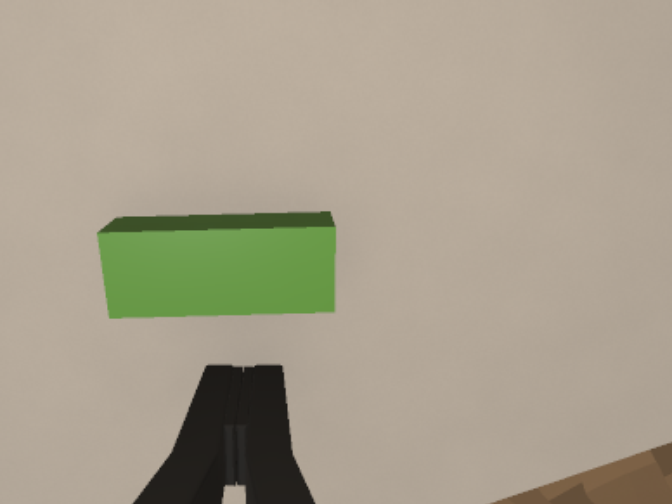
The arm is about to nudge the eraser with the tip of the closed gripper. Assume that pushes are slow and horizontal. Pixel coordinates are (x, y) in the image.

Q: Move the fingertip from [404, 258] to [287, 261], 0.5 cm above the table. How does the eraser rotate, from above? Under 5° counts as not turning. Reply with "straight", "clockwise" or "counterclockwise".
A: straight
